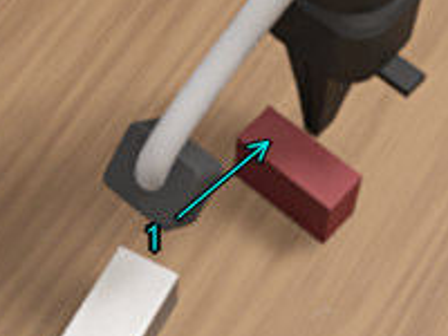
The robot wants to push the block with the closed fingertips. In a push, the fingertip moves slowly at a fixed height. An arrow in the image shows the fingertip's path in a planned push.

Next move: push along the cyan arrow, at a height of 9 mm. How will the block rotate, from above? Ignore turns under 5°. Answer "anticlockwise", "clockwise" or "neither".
clockwise
